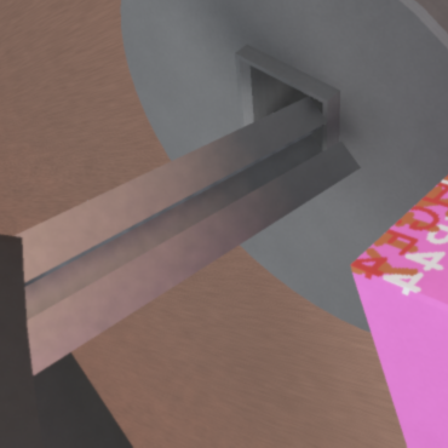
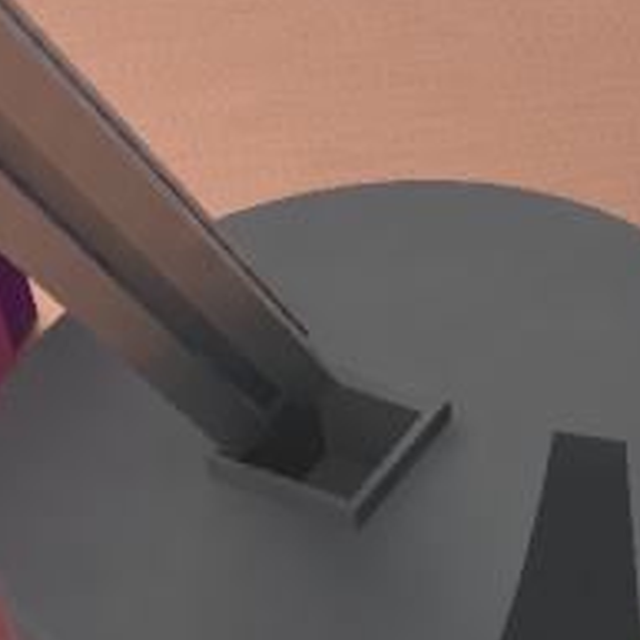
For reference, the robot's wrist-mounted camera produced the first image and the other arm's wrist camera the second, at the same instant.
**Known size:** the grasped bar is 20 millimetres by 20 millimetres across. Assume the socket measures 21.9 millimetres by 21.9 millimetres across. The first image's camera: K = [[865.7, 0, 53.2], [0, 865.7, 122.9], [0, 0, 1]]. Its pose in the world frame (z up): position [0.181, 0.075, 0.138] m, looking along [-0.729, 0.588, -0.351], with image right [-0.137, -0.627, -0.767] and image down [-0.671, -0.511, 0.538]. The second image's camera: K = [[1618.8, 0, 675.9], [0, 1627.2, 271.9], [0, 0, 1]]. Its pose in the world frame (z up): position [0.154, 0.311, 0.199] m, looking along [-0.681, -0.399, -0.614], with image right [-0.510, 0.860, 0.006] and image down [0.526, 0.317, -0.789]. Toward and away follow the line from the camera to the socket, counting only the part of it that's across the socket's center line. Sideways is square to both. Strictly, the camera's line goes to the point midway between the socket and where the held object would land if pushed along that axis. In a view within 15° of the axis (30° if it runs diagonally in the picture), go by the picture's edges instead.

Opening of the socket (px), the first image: x=280, y=118
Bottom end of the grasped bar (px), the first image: x=304, y=152
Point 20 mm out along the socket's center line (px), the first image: x=224, y=163
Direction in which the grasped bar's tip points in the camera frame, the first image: [0.70, -0.26, 0.67]
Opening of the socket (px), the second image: x=329, y=427
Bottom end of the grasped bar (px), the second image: x=264, y=381
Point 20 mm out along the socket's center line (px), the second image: x=313, y=331
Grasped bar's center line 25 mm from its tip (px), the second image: x=184, y=301
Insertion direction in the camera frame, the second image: [-0.01, 0.79, 0.61]
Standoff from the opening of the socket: 5.3 mm
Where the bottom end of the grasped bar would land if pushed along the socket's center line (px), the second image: x=269, y=405
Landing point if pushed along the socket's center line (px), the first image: x=319, y=140

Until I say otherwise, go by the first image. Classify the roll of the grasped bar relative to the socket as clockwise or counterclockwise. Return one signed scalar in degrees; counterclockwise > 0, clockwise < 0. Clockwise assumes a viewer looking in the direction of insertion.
-35.0

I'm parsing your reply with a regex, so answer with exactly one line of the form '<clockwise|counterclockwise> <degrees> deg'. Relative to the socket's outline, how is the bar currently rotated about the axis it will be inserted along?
clockwise 35.0 deg

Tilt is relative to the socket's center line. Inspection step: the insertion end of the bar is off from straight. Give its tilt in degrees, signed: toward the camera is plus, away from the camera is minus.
-23.9°

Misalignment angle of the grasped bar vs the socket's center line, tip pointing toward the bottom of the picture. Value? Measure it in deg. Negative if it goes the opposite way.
6.5

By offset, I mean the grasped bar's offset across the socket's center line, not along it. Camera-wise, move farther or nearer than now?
Farther

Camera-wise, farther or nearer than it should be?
Nearer

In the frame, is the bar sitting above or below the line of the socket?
Below

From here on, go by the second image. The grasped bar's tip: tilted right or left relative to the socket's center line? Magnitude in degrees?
21.2° right

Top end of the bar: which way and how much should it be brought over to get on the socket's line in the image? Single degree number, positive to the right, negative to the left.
21.2°

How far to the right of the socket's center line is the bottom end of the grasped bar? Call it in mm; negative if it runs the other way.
-8.7

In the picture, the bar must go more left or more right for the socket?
More right

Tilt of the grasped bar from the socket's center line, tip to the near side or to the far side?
Far side

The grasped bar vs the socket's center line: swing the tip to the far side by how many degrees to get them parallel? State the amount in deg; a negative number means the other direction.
-13.0

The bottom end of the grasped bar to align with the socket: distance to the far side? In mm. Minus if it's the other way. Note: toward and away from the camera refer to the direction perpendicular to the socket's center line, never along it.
-7.9
